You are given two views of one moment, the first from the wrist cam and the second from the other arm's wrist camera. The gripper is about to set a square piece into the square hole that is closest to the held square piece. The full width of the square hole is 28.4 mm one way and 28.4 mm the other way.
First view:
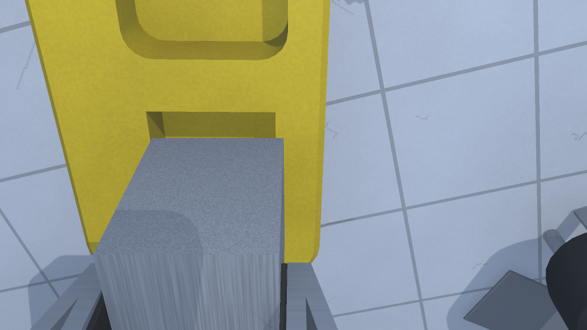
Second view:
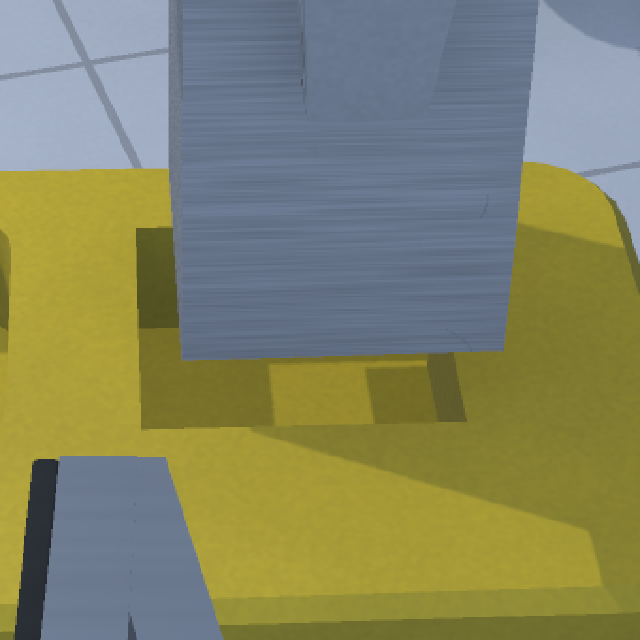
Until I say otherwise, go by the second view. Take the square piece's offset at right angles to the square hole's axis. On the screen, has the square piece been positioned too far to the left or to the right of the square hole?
It has been positioned too far to the right.

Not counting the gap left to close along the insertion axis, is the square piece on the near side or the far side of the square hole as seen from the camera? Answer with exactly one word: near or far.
far

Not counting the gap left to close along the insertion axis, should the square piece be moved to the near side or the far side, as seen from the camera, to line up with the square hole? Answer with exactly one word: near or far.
near

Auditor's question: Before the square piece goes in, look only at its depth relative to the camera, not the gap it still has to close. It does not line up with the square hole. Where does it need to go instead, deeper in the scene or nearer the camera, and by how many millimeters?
Nearer the camera, 2 mm
